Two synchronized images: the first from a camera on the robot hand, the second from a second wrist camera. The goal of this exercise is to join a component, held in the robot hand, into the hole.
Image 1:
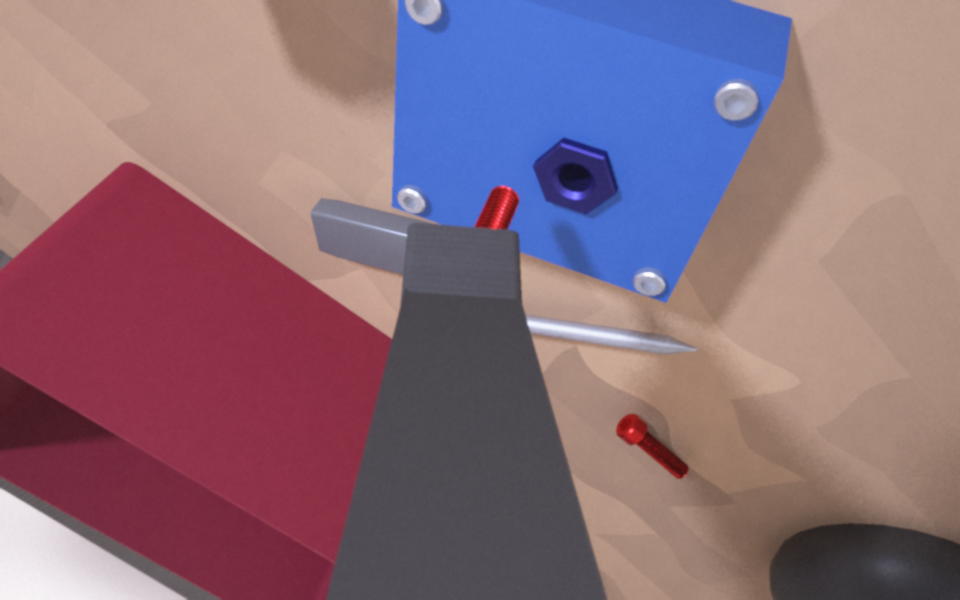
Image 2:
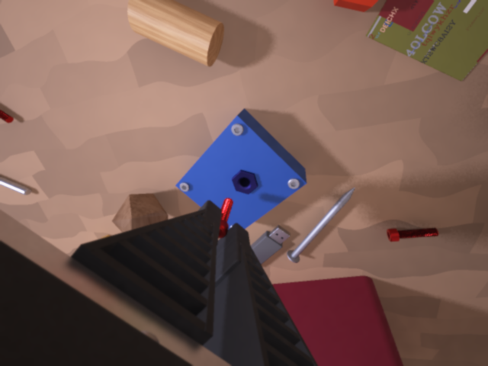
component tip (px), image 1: x=505, y=197
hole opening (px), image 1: x=573, y=181
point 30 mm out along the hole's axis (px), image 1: x=528, y=285
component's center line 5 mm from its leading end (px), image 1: x=497, y=214
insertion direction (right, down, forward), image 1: [0.34, -0.70, 0.62]
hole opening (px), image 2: x=244, y=183
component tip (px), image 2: x=228, y=201
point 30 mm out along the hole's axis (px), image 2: x=233, y=210
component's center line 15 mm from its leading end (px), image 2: x=223, y=216
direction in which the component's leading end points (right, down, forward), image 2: [0.16, -0.48, 0.86]
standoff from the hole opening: 11.5 mm
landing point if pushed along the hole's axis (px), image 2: x=232, y=192
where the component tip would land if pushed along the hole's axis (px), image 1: x=523, y=161
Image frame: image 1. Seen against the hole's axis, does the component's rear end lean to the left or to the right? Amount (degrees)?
2° right
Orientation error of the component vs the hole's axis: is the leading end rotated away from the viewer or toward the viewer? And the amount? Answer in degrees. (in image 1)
2° toward
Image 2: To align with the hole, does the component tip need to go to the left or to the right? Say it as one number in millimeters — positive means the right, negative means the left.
4.6
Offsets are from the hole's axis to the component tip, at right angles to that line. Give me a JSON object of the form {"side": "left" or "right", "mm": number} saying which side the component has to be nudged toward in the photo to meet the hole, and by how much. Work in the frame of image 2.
{"side": "right", "mm": 4.6}
